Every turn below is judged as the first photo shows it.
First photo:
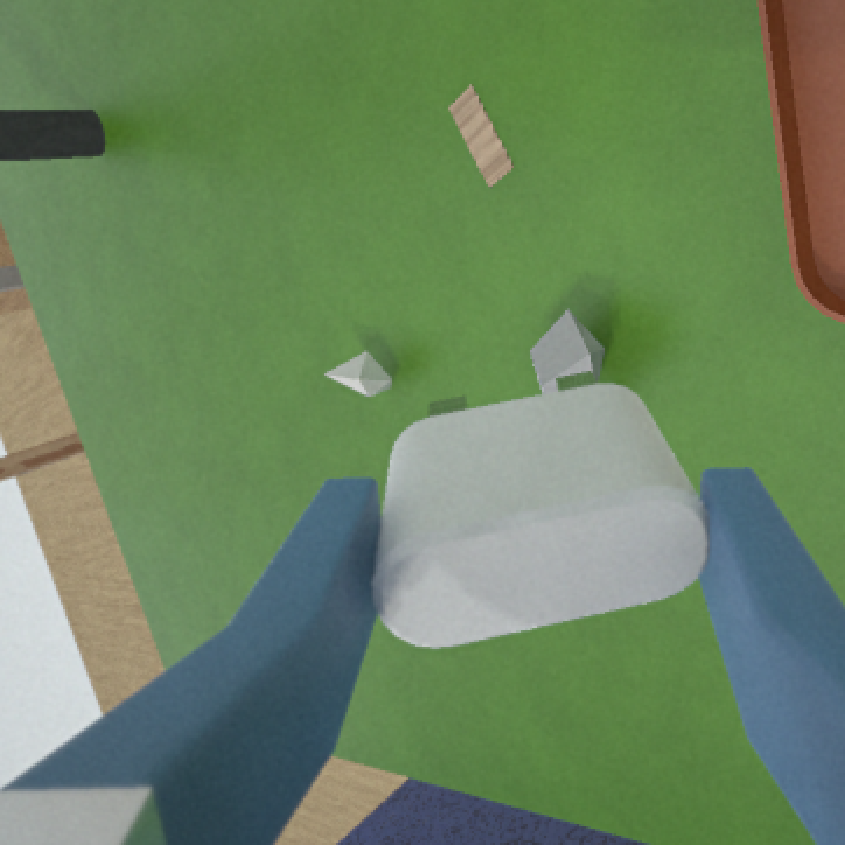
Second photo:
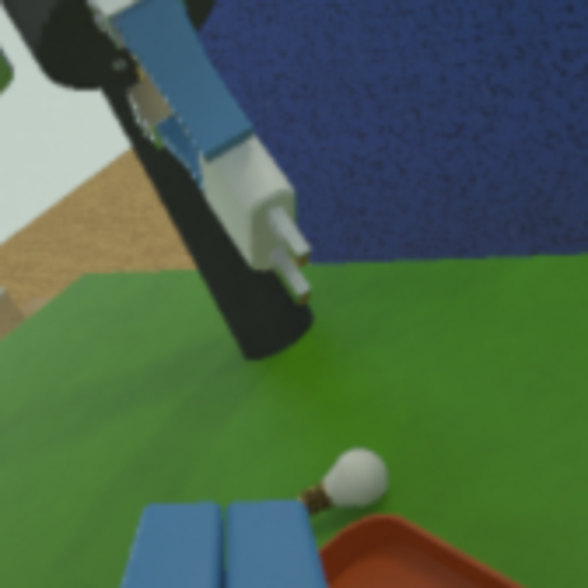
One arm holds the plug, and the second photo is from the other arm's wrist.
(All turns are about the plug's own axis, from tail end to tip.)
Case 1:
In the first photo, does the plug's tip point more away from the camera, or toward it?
Away
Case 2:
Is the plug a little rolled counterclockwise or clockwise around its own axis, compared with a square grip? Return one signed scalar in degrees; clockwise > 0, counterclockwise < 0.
-7
